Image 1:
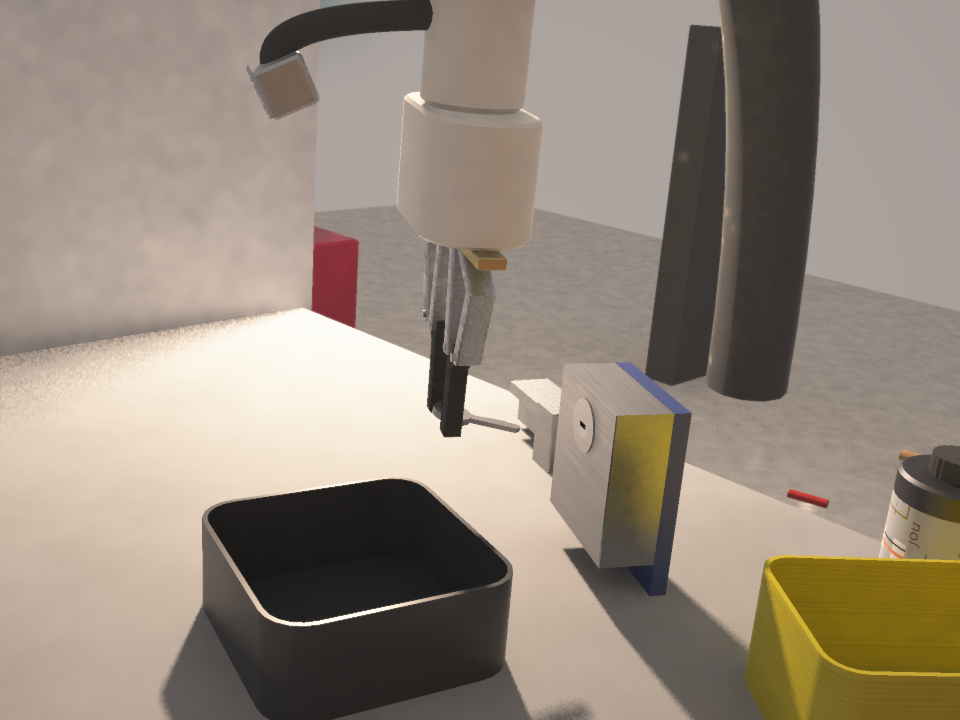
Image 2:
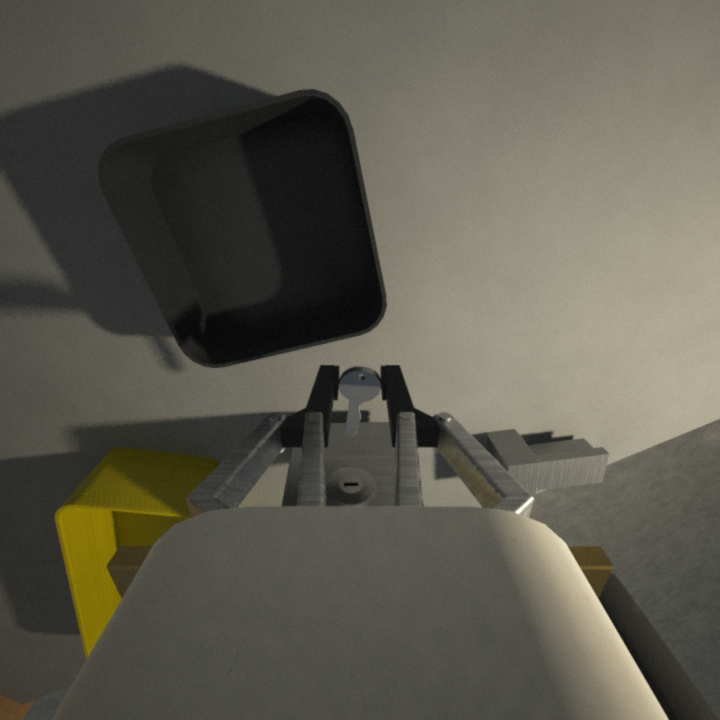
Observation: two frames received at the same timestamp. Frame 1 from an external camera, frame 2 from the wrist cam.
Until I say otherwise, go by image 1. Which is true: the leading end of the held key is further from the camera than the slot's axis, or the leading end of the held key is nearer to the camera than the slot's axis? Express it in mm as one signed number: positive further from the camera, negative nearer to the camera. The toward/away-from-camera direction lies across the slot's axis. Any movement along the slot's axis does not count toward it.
+1
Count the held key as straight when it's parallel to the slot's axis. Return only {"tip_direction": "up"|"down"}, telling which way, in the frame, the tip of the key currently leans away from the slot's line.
{"tip_direction": "down"}
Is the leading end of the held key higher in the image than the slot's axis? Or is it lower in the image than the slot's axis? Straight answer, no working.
Lower
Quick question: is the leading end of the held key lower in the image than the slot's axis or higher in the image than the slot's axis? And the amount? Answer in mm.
1 mm lower
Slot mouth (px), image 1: (582, 425)
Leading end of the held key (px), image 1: (519, 428)
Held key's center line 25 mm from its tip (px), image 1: (476, 419)
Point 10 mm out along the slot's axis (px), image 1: (566, 425)
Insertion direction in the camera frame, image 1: [0.96, -0.01, 0.27]
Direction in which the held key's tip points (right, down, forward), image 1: [0.94, 0.23, 0.24]
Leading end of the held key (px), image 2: (351, 434)
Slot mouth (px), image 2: (351, 484)
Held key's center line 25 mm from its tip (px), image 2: (356, 404)
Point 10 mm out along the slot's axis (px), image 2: (351, 472)
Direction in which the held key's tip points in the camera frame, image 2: [-0.12, 0.79, 0.61]
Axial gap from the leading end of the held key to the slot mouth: 37 mm
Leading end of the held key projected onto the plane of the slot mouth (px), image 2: (351, 483)
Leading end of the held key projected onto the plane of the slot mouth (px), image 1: (582, 426)
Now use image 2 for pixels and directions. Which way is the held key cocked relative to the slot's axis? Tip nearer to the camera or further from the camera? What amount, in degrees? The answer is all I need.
13° further
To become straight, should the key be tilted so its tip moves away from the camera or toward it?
It should be tilted so its tip moves toward the camera.
